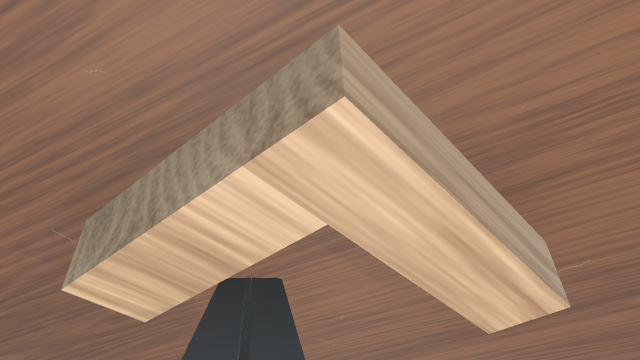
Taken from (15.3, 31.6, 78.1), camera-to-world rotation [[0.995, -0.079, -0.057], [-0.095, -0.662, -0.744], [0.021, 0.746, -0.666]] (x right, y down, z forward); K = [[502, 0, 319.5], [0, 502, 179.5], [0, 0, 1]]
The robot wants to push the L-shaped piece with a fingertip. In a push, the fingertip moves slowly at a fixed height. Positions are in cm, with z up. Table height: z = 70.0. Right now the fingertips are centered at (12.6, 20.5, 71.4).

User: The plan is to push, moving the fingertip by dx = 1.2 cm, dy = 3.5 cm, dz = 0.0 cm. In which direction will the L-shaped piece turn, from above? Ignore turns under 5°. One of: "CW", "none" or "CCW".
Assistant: CW

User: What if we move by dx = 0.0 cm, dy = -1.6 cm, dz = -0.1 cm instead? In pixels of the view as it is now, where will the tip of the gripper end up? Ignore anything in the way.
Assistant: (263, 305)

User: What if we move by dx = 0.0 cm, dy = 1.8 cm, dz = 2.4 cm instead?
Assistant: (225, 344)

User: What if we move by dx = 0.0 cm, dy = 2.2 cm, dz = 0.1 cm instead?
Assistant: (232, 235)
